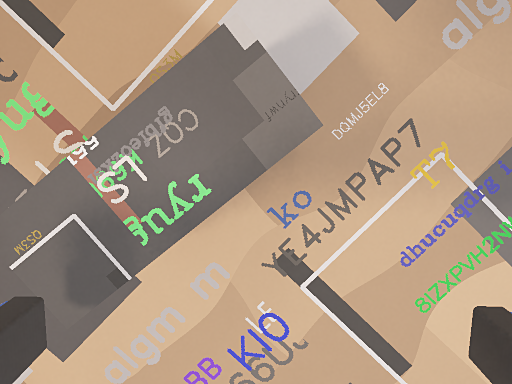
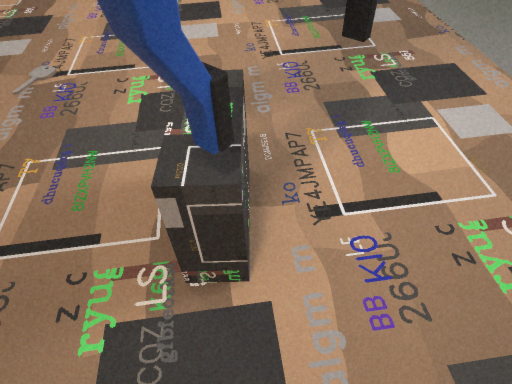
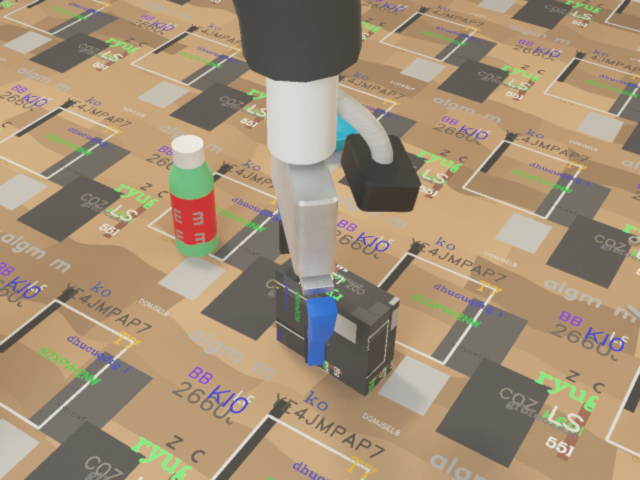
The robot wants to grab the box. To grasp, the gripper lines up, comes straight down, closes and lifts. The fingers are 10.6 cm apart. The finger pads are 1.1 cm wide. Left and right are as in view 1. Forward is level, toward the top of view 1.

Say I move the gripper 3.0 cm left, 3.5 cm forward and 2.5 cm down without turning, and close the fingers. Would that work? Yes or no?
Yes

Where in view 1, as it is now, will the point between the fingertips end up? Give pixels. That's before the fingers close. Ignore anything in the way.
[156, 175]
